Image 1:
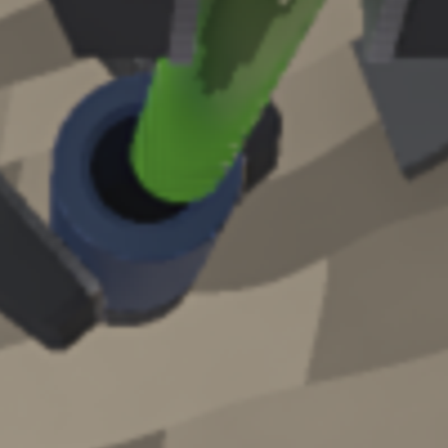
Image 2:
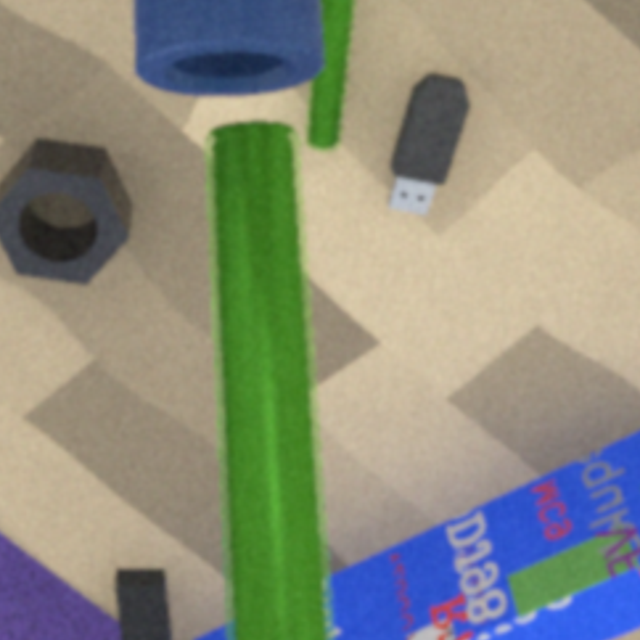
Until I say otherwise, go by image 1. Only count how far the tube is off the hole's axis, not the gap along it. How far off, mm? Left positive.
-3.4 mm

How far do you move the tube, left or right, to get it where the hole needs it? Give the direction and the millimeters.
3.4 mm left
